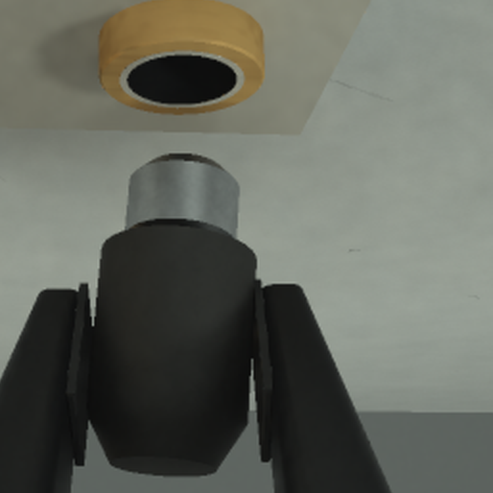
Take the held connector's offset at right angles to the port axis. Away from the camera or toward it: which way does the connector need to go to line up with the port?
away
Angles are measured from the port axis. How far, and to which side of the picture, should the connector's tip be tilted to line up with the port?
5° to the left
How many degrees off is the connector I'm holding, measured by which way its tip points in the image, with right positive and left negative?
5°
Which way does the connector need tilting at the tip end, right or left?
Left
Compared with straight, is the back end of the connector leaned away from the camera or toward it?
Toward the camera
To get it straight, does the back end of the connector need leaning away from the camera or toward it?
Away from the camera
